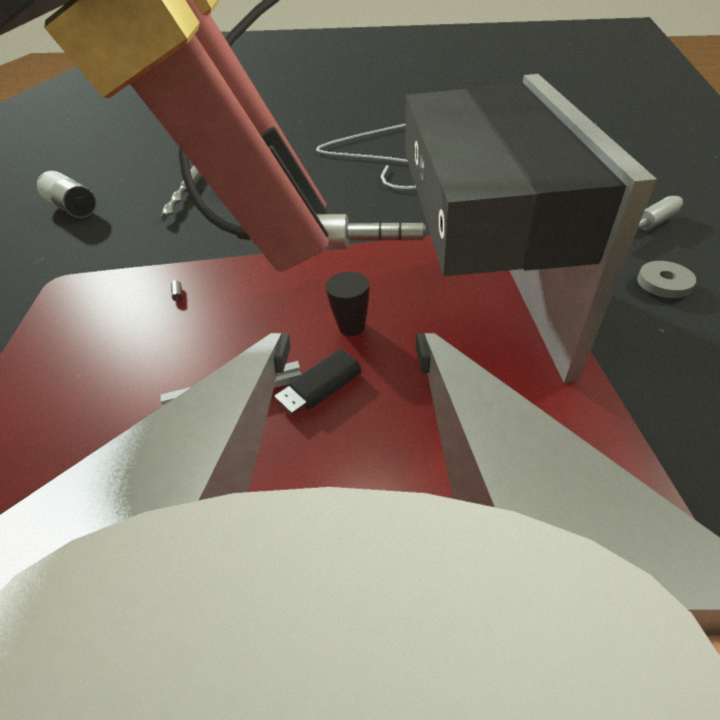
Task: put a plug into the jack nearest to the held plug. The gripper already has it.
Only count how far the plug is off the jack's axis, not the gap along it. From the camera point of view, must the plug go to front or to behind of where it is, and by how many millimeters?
To behind, 3.6 mm
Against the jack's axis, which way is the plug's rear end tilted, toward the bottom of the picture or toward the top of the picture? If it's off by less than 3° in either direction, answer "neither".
up
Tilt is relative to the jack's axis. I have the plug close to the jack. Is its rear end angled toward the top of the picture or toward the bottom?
Top
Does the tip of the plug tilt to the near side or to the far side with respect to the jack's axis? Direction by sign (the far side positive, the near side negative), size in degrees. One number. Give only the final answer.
-7
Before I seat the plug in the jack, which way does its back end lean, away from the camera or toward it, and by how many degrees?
Away from the camera, by 7 degrees.
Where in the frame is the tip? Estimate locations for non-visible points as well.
[425, 231]
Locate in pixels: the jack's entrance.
[441, 224]
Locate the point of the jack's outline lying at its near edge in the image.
[443, 223]
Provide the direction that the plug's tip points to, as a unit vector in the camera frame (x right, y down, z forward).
[0.99, 0.02, -0.11]
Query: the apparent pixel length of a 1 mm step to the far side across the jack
0.5
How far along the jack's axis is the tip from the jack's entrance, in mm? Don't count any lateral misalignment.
6.9 mm
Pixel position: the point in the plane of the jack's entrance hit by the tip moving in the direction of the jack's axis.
[443, 229]
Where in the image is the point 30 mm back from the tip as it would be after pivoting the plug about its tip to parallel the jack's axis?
[346, 238]
